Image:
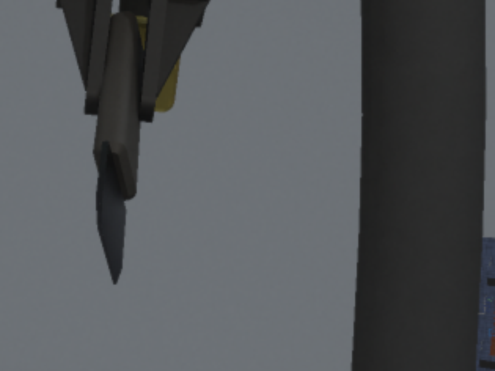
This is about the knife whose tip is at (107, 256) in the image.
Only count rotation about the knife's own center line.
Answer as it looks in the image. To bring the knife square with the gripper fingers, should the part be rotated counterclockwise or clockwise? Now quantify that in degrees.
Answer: clockwise, 18°
